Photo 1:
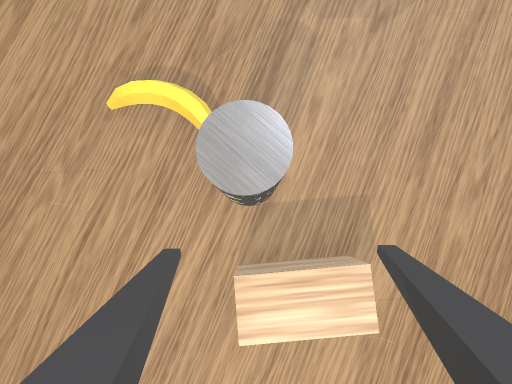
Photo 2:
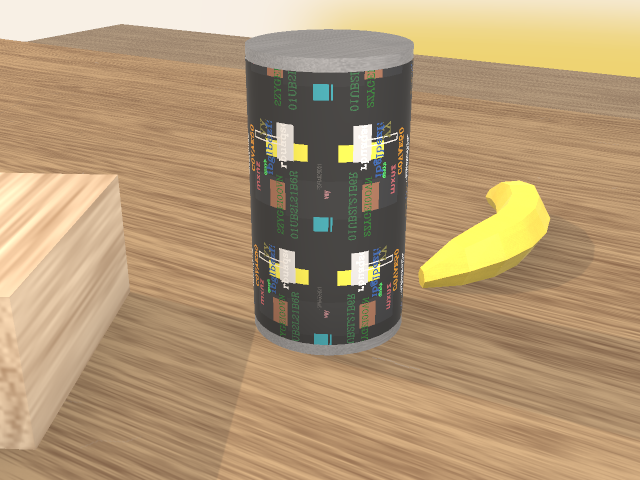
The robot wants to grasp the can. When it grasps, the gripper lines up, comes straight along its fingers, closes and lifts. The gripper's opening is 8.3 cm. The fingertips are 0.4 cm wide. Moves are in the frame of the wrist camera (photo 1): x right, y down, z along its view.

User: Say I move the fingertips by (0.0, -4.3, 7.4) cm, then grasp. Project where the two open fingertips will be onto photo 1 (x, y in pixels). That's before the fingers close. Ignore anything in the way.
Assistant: (210, 166) and (329, 165)

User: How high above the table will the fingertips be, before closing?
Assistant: 11.5 cm

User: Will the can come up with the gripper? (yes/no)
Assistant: no
